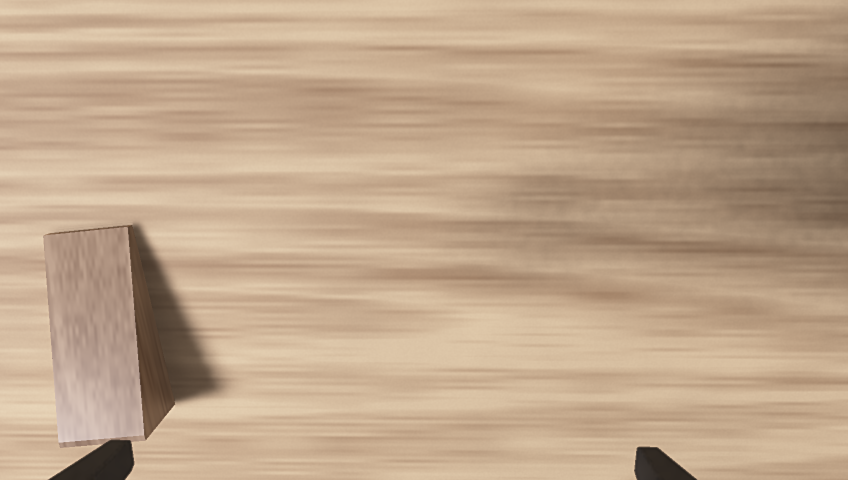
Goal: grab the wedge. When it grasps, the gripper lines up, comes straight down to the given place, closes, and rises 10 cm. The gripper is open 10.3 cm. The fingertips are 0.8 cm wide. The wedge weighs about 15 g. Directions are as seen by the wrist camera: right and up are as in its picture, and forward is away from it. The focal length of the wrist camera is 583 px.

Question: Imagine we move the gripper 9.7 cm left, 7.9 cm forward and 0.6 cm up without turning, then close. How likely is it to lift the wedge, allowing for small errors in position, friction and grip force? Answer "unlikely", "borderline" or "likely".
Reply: likely
